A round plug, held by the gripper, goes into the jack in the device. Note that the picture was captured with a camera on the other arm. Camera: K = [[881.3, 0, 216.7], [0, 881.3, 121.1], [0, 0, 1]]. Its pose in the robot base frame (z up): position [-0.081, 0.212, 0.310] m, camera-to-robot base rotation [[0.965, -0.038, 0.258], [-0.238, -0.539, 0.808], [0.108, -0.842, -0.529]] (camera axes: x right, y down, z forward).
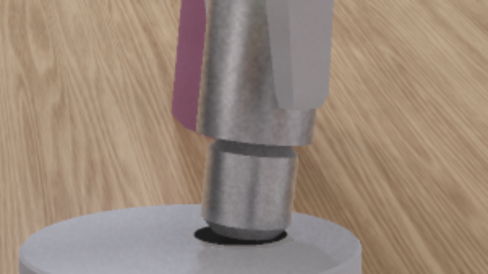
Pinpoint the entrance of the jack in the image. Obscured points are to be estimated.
[240, 234]
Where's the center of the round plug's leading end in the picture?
[244, 232]
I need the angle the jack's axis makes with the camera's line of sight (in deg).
75.9°
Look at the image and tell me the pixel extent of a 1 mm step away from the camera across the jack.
1.7
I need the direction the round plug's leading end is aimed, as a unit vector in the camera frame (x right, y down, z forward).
[-0.10, 0.99, 0.10]
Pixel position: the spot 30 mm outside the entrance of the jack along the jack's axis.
[239, 27]
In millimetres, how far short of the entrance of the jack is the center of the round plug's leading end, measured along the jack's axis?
0.7 mm
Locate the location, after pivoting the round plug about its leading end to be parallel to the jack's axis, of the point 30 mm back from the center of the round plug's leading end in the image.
[243, 23]
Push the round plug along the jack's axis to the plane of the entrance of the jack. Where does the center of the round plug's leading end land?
[244, 236]
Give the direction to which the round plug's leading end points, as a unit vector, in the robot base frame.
[-0.11, -0.43, -0.90]
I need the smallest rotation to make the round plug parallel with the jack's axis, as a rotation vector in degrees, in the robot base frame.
[-1, -6, 3]
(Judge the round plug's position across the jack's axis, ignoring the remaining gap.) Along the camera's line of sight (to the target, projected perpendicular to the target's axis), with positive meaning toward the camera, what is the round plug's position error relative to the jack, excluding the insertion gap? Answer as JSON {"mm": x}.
{"mm": 1.5}
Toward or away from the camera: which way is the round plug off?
Toward the camera
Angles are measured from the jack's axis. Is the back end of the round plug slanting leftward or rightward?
It slants rightward.
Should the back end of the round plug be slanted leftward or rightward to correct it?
It should be slanted leftward.
